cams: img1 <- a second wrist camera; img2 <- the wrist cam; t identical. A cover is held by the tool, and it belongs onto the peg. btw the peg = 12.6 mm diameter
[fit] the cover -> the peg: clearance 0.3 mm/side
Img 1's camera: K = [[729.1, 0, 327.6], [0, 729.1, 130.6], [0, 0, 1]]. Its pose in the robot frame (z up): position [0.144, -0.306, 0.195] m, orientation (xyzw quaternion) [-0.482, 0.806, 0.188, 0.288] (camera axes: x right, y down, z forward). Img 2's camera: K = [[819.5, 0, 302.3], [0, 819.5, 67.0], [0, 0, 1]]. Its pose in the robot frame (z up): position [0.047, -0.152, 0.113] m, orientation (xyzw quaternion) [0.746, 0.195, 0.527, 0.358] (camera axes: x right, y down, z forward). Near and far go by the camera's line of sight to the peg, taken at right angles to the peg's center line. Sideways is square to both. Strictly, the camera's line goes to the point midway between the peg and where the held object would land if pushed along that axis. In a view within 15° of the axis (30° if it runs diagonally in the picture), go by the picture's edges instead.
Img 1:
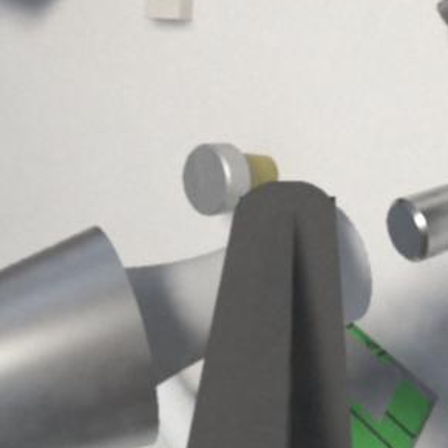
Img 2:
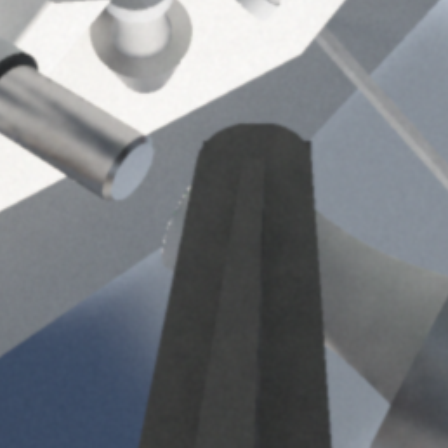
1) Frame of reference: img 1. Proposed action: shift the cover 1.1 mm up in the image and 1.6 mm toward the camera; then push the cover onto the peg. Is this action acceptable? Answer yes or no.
Yes. It's already straight, so go ahead.
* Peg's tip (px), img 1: [403, 231]
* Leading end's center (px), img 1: [337, 259]
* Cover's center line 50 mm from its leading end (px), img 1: [49, 356]
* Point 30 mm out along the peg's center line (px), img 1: [261, 278]
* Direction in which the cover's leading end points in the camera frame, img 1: [0.85, -0.19, 0.50]
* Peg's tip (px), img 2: [132, 171]
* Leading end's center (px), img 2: [203, 206]
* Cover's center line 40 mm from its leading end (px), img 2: [428, 343]
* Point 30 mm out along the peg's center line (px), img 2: [284, 264]
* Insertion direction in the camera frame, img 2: [-0.85, -0.44, 0.30]
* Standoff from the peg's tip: 14.3 mm
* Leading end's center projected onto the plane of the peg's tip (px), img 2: [133, 163]
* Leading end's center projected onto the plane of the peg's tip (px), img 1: [400, 238]
